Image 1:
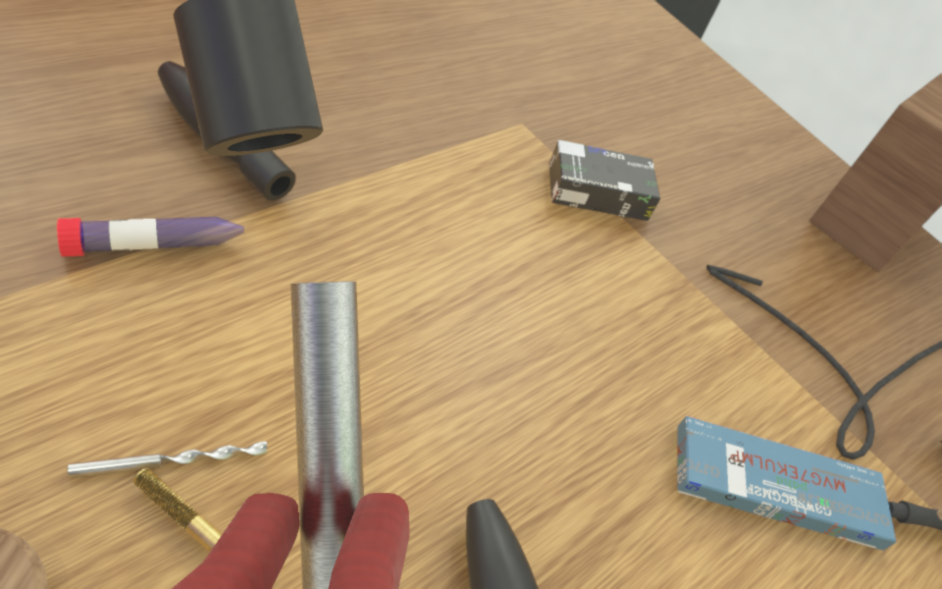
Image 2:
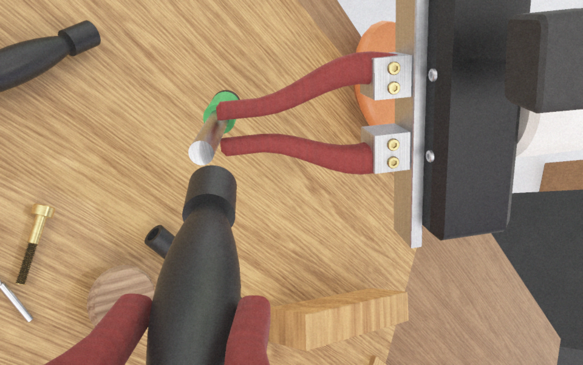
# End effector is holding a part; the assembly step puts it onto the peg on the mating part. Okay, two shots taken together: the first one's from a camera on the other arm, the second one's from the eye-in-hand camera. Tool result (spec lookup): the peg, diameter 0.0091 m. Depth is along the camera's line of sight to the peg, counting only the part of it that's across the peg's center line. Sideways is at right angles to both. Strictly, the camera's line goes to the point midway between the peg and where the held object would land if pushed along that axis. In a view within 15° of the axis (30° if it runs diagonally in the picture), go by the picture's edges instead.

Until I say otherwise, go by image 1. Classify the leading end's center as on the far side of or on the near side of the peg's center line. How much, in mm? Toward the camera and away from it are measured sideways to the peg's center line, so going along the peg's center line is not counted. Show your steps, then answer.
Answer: Image 1: leading end at (265, 142), peg at (323, 282)
Image 2: leading end at (213, 185), peg at (201, 153)
Let g be the gap along the axis, d the offset away from image 1's camera, and s the offset to the right in image 1
s ≈ -7.0 mm
In image 1 it looks 18.6 mm out along the axis: 1.0 g + 0.02 d = 18.6
In image 2 it looks 7.6 mm out along the axis: 0.34 g + 0.7 d - 0.63 s = 7.6
Solving: g = 18.7 mm, d = -4.5 mm
Final answer: Near side, 4.5 mm
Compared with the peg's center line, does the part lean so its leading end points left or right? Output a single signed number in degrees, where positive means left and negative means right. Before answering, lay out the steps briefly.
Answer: Leading end at (265, 142)
10 mm back along its center line: (248, 66)
If it were straight, that would be at (262, 65)
The difference has a component of 14.2 px left
At about 7.94 px/mm, that's 14.2 / 7.94 = 1.8 mm
Its back end leans asin(1.8 / 10) = 10° that way, so its leading end points right
Final answer: -10
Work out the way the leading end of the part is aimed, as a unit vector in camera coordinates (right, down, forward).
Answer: [0.20, 0.98, 0.07]
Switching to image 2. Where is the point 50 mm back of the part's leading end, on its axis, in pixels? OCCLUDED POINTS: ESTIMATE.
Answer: (198, 295)
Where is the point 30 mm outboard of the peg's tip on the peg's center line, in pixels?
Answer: (185, 183)
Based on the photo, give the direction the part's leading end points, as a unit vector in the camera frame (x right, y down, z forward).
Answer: [-0.07, -0.51, 0.86]
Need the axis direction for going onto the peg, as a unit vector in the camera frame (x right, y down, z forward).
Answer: [-0.02, -0.35, 0.93]
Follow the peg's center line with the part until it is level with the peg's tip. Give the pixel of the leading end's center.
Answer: (219, 167)
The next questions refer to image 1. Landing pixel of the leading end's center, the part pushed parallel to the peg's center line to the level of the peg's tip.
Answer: (271, 284)
